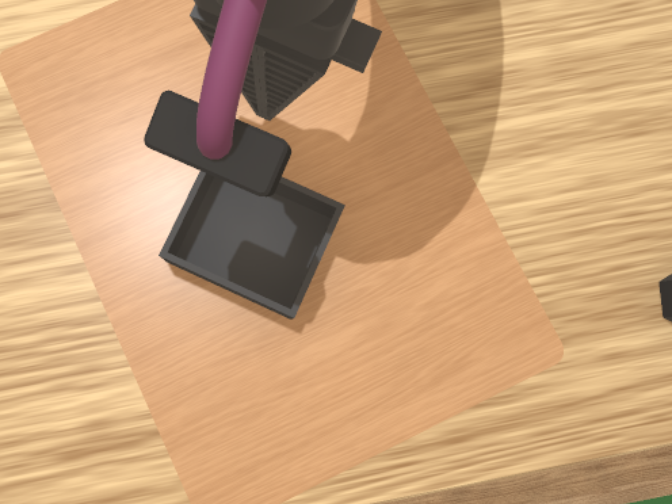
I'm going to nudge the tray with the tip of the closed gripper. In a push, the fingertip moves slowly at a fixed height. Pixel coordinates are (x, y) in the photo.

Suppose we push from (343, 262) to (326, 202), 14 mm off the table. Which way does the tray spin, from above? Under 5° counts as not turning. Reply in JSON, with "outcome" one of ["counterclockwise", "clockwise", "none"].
{"outcome": "counterclockwise"}
